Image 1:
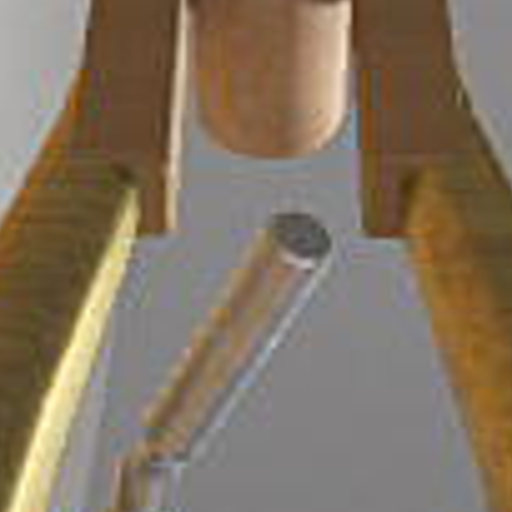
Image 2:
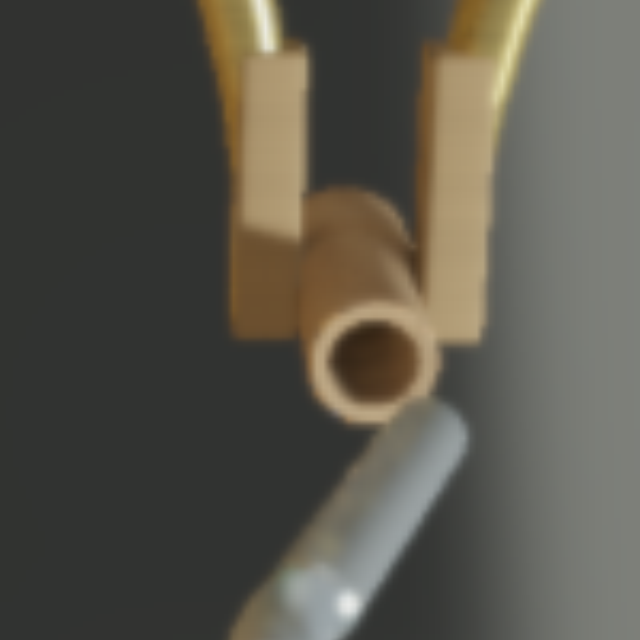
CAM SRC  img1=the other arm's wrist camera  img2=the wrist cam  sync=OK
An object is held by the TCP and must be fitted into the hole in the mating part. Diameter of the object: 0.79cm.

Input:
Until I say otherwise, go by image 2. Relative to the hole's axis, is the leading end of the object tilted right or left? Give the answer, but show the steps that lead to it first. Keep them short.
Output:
Leading end at (429, 431)
30 mm back along its center line: (346, 550)
If it were straight, that would be at (473, 565)
The difference has a component of 116.9 px left
At about 11.55 px/mm, that's 116.9 / 11.55 = 10.1 mm
Its rear end leans asin(10.1 / 30) = 20° that way, so its leading end points right
Answer: right

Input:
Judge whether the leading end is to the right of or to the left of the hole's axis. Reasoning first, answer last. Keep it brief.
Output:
Leading end at (429, 431), hole at (373, 363)
Gap along the axis ≈ 19.0 mm
Pushed straight in, it lands at (406, 364)
Its miss has a component of 31.2 px right
Scale that way ≈ 9.26 px/mm
Offset = 31.2 / 9.26 = 3.4 mm
Answer: right

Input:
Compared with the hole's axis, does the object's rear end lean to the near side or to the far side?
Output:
near side

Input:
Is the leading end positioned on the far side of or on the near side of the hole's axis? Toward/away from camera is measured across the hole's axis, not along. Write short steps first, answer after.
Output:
Image 2: leading end at (429, 431), hole at (373, 363)
Image 1: leading end at (302, 235), hole at (269, 109)
Let g be the gap along the axis, d the offset away from image 2's camera, and s the offset to the right in image 2
s ≈ 3.4 mm
In image 2 it looks 8.1 mm out along the axis: 0.37 g + 0.93 d - 0.02 s = 8.1
In image 1 it looks 13.3 mm out along the axis: 0.7 g - 0.67 d + 0.23 s = 13.3
Solving: g = 19.0 mm, d = 1.2 mm
Answer: far side
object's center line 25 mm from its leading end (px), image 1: (218, 364)
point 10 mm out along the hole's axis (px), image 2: (383, 397)
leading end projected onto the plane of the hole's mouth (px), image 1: (306, 109)

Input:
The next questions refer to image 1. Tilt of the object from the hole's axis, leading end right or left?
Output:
right

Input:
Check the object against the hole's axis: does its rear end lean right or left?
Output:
left
